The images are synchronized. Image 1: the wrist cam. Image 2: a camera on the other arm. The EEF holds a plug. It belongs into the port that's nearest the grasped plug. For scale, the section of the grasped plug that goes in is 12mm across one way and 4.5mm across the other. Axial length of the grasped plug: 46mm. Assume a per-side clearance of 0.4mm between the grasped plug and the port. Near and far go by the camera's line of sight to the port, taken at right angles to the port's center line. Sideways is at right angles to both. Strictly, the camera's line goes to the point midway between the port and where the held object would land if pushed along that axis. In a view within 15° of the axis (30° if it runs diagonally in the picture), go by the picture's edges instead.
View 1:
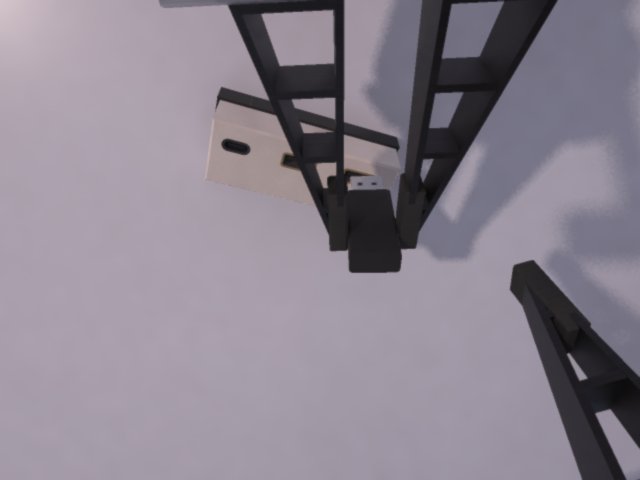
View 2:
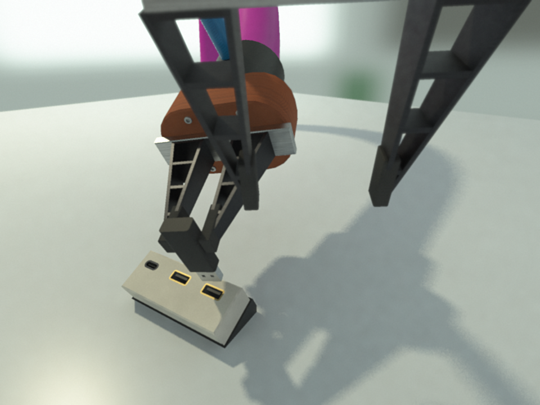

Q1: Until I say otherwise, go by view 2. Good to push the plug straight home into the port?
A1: No. Swing the plug's tail end 3° closer to the camera, pivoting on its tip. Roll it 20° clockwise, as seen from its tail end. Shift the plug 5 mm left and 1 mm closer to the camera. Then guide it straight in.
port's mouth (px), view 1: (358, 178)
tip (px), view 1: (365, 180)
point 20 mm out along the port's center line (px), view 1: (361, 209)
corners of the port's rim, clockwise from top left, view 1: (345, 169), (375, 177), (370, 187), (341, 180)
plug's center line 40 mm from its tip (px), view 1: (373, 249)
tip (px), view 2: (212, 278)
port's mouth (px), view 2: (212, 291)
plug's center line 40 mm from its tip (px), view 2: (182, 233)
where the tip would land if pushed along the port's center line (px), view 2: (217, 284)
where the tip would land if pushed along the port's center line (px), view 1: (364, 169)
